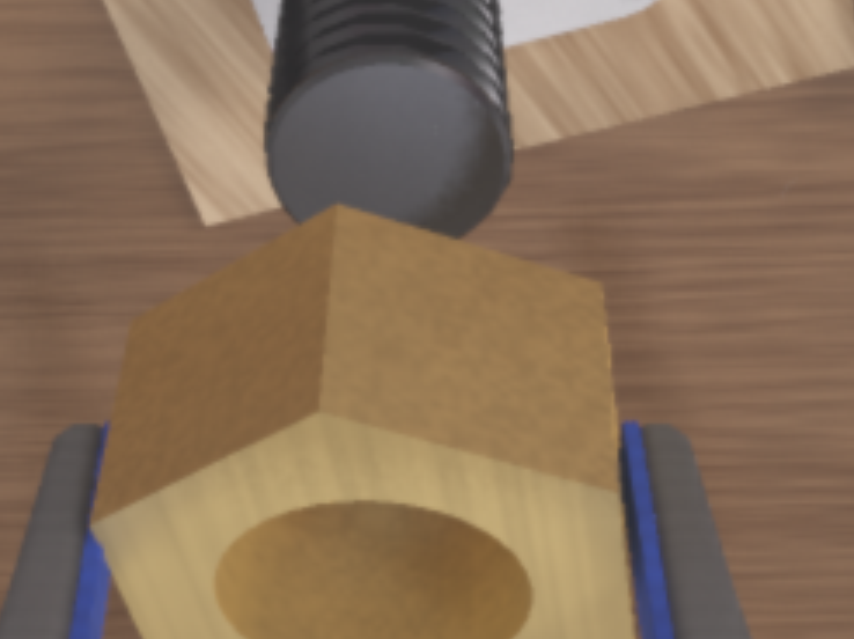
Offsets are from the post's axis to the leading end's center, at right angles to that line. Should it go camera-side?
Yes.
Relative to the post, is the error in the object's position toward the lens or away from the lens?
Away from the lens
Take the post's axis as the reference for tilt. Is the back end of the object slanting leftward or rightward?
It slants leftward.
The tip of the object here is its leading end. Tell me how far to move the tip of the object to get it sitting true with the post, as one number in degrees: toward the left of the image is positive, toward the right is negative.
2°
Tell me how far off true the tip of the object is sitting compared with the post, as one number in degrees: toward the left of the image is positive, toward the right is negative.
-2°
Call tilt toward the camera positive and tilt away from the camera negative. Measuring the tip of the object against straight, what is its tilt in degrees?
+8°
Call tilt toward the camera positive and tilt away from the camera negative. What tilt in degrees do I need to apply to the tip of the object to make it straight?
-8°
